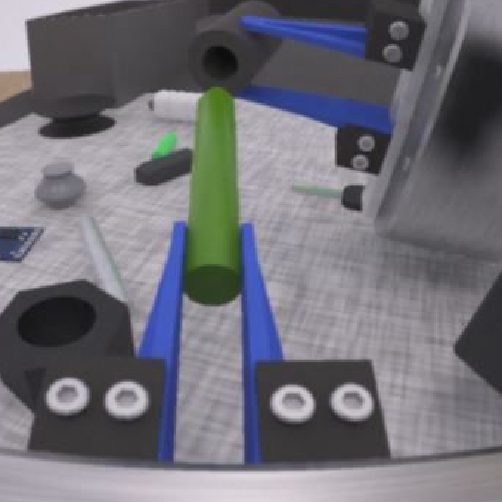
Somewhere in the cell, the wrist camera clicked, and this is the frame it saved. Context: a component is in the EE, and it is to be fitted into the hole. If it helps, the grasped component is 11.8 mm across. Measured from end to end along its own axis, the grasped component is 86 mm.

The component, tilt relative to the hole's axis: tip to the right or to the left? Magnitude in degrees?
19° left

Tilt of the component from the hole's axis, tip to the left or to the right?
Left

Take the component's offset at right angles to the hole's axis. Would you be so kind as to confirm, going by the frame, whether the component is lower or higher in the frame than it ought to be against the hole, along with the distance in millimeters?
Lower, 8.0 mm

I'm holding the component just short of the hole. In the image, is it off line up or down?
down

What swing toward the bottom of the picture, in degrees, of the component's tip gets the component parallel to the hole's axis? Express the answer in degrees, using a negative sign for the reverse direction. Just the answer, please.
1

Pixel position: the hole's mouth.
(219, 63)

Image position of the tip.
(216, 96)

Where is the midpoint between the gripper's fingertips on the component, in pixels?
(213, 230)

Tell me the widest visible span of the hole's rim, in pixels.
38

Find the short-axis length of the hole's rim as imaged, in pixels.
33

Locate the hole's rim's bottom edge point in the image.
(219, 80)

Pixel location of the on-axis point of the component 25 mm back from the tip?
(215, 133)

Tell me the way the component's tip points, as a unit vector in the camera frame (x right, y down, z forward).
[0.00, -0.65, 0.76]

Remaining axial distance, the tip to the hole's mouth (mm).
10.1 mm

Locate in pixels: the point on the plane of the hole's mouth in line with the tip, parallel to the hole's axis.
(226, 85)

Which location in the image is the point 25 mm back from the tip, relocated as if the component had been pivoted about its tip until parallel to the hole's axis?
(187, 129)
